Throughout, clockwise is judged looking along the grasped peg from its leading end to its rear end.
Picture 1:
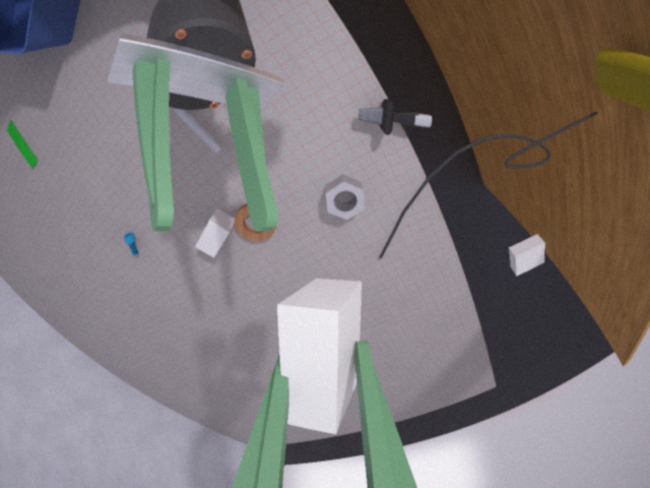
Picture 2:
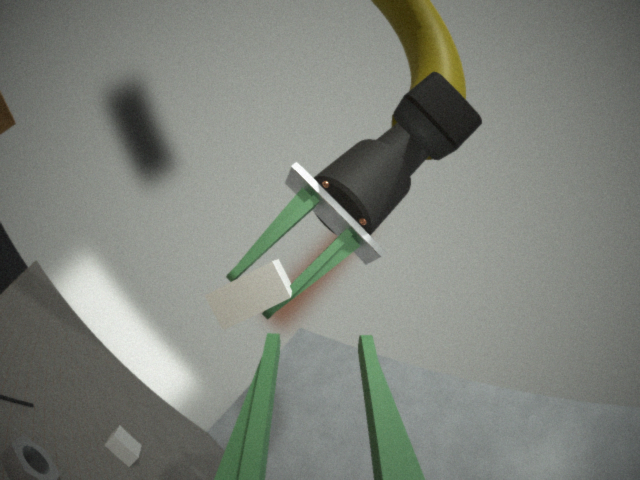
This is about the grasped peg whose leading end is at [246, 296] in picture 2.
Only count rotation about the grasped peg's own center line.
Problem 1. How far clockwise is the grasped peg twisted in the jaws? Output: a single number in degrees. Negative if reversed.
+18
